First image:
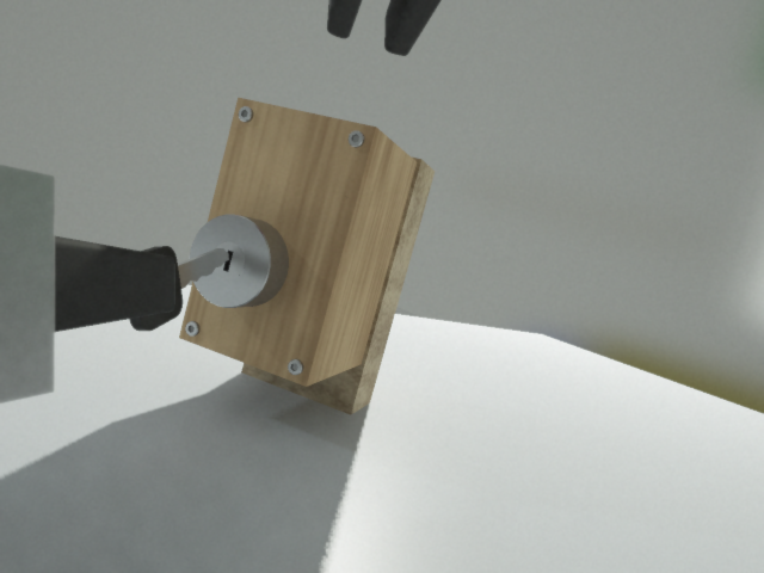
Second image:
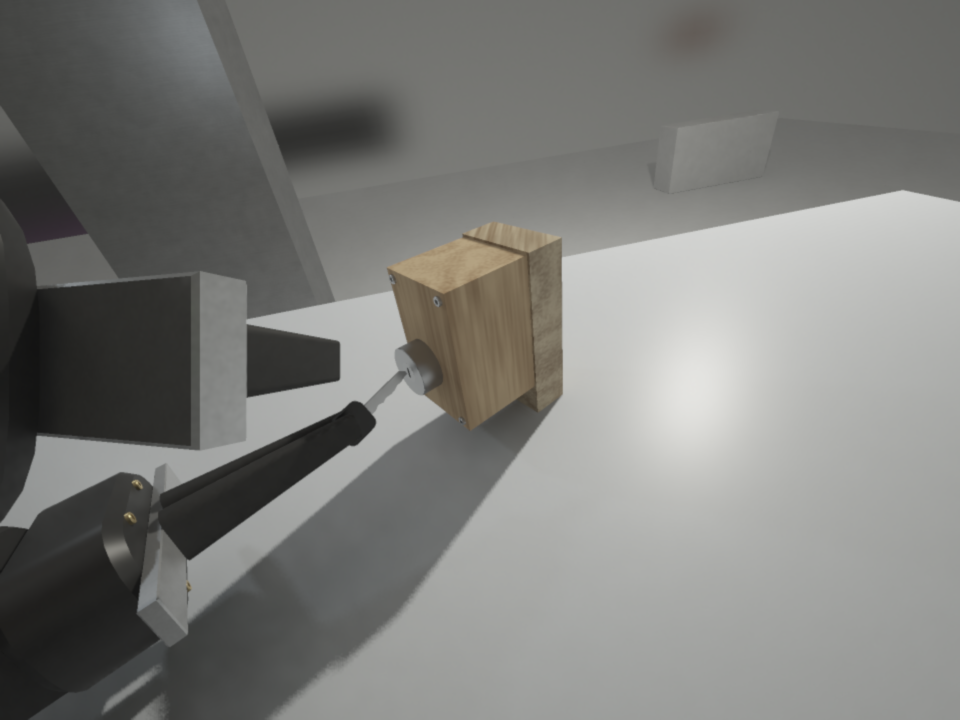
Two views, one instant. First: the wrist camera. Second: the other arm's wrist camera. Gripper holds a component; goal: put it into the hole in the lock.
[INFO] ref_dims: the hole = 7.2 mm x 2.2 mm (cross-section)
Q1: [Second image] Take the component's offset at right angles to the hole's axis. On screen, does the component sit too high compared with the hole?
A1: Yes
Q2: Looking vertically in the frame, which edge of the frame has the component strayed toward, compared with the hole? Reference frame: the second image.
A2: The top edge
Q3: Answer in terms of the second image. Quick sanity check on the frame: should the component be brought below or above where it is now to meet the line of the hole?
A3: Below
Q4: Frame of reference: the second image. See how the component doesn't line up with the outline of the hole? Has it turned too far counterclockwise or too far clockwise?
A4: counterclockwise
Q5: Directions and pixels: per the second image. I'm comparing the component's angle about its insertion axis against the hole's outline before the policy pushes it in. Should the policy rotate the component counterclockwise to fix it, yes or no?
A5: No.
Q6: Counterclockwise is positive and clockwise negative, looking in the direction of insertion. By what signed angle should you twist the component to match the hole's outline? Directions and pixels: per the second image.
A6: -16°
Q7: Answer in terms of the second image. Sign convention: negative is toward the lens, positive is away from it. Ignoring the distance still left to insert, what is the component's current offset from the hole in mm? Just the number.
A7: -0.9
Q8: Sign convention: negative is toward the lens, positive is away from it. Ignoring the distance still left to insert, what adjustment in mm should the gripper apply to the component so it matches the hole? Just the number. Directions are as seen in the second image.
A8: 0.9
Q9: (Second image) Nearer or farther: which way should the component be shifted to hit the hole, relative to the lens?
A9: Farther
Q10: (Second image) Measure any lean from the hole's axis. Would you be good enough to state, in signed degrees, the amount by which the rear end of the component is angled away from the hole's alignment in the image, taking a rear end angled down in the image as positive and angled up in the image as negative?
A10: +15°
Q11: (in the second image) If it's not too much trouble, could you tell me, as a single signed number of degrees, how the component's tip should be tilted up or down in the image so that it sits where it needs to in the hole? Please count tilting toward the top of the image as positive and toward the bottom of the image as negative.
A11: -15°
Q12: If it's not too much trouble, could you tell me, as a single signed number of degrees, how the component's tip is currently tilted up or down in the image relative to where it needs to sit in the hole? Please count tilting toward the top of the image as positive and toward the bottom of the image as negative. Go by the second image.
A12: +15°
